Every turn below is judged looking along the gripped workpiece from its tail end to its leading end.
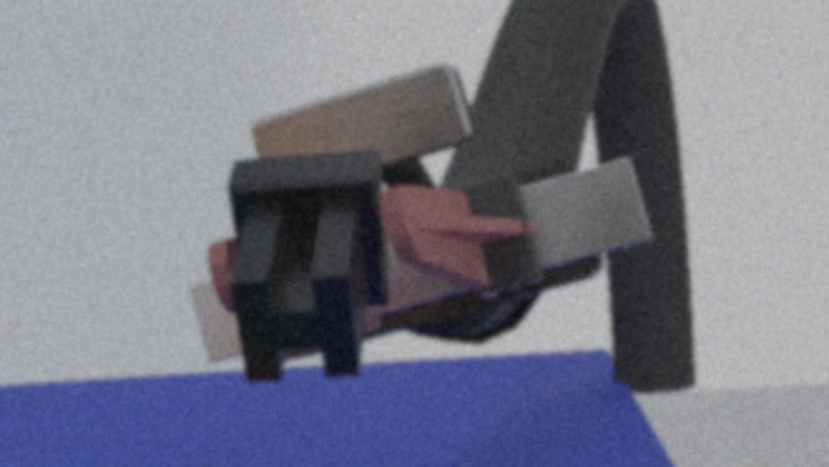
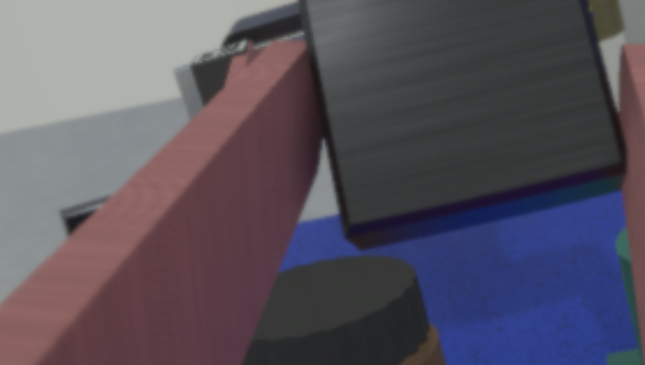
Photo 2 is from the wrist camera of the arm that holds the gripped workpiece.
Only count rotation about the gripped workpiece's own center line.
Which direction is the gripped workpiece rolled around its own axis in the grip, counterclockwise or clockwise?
counterclockwise

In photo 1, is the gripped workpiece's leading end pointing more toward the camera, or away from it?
toward
